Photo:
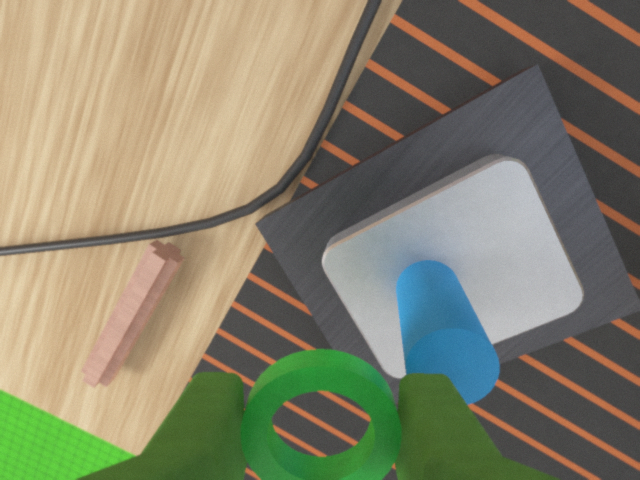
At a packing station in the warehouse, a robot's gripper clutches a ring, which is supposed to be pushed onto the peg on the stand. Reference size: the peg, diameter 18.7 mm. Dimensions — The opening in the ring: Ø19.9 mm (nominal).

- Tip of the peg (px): (451, 368)
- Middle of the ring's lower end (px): (321, 415)
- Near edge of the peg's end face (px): (452, 328)
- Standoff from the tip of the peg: 8 mm
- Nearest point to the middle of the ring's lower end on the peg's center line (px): (459, 395)
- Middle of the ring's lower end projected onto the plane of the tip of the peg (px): (325, 388)
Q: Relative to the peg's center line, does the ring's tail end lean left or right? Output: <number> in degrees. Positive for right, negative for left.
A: 7
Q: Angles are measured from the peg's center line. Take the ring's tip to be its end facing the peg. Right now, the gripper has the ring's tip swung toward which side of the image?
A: Left
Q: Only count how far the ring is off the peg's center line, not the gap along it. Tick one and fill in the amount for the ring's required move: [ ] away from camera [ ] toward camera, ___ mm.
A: Toward camera, 5 mm
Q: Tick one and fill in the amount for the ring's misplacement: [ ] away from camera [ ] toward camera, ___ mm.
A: Away from camera, 5 mm
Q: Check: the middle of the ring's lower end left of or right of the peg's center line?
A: Left
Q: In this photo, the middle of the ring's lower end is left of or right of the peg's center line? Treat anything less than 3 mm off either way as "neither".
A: Left
